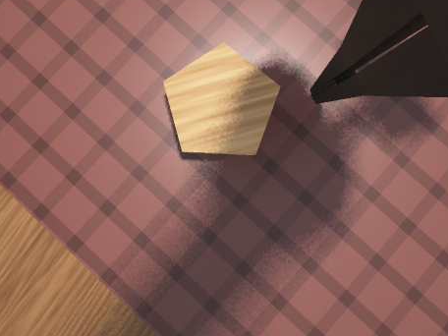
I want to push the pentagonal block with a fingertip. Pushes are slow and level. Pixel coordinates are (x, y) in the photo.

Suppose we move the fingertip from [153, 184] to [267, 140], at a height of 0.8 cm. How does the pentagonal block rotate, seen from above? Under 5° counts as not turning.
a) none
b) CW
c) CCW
c
